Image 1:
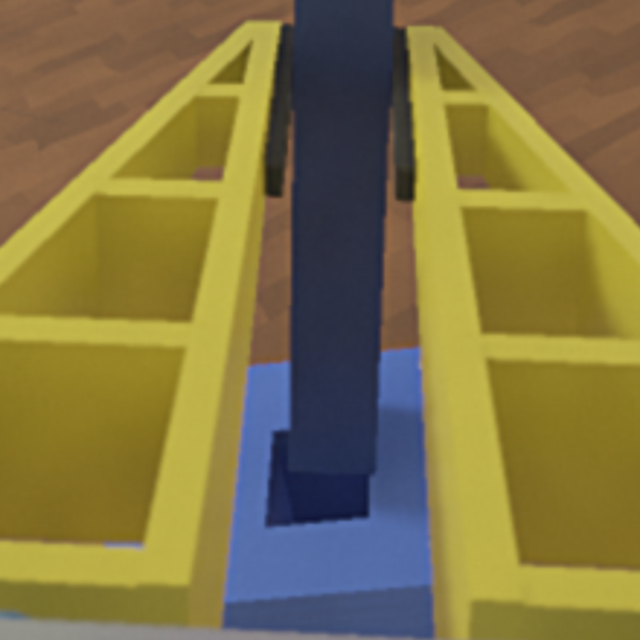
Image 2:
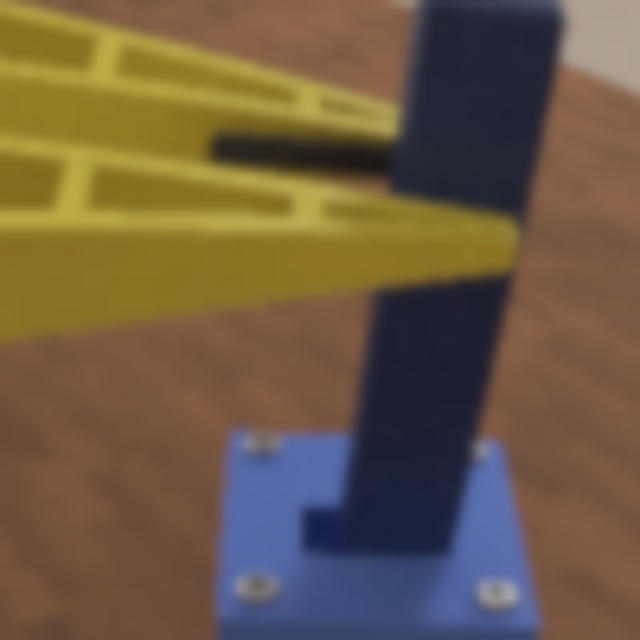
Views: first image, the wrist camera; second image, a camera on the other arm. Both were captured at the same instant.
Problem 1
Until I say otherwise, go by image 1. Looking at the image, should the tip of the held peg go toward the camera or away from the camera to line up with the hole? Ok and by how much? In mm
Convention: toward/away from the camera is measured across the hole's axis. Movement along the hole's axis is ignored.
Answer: 4.0 mm toward

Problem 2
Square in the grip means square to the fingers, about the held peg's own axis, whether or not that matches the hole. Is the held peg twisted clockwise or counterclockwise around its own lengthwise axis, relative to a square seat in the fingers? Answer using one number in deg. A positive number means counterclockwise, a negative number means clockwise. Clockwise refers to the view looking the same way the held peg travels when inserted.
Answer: 0

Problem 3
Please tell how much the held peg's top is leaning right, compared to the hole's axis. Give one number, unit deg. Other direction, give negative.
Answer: 11

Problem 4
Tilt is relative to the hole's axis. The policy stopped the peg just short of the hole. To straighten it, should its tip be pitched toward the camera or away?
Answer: Its tip should be pitched away from the camera.

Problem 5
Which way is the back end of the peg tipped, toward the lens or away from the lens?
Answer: Away from the lens

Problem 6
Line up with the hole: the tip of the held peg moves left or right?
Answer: Left

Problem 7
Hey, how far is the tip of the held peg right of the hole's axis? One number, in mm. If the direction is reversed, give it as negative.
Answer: 2.8
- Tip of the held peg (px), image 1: x=332, y=439
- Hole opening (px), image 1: x=318, y=472
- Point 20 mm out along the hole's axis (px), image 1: x=291, y=354
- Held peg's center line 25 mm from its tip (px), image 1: x=336, y=283
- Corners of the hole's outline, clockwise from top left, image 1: x=272, y=430, x=368, y=420, x=369, y=518, x=264, y=528
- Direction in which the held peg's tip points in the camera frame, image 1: [0.00, 0.93, 0.38]
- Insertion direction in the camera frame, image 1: [0.19, 0.89, 0.41]
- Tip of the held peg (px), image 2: x=394, y=531
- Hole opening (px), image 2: x=362, y=530
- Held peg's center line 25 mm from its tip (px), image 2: x=419, y=397
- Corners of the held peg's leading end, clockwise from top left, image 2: x=347, y=506, x=438, y=513, x=442, y=557, x=348, y=550
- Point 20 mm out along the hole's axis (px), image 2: x=371, y=410
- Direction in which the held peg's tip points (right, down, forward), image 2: [-0.08, 0.71, 0.70]
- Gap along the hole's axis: 1.4 mm
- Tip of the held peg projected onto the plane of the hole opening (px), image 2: x=393, y=539
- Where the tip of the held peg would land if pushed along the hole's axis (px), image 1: x=334, y=447
